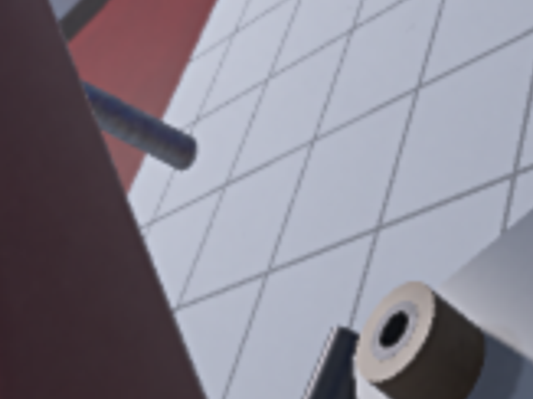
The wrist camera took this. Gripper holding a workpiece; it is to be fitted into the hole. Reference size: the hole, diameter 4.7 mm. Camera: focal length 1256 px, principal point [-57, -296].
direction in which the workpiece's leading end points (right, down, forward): [0.89, 0.46, -0.02]

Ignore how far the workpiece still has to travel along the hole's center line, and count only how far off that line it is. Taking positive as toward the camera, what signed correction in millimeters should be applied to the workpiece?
-2.2 mm
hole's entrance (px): [394, 330]
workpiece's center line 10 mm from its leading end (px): [113, 115]
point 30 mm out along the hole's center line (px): [184, 159]
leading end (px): [192, 156]

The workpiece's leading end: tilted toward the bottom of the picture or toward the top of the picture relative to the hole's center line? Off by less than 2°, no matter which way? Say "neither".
up

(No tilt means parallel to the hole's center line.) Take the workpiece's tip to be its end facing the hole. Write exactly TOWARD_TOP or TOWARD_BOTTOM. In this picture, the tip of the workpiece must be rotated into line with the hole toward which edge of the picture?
TOWARD_BOTTOM
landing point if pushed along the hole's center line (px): [406, 331]

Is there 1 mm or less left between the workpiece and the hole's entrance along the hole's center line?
no
